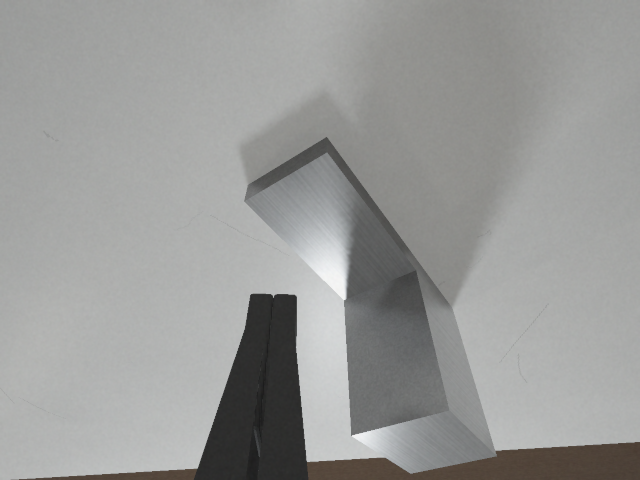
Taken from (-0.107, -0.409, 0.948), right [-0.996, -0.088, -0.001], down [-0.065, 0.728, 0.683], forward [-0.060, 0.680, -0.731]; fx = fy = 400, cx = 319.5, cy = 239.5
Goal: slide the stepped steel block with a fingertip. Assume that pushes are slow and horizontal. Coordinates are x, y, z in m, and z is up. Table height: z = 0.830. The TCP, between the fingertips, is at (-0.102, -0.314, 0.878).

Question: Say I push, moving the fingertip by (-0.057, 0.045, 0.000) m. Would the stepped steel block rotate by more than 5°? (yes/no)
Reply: no

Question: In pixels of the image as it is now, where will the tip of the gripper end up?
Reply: (424, 392)

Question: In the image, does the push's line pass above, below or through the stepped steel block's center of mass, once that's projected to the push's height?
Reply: Through it

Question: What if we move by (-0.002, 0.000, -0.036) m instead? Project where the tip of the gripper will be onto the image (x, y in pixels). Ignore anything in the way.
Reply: (289, 229)

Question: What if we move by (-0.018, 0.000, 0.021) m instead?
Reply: (337, 380)
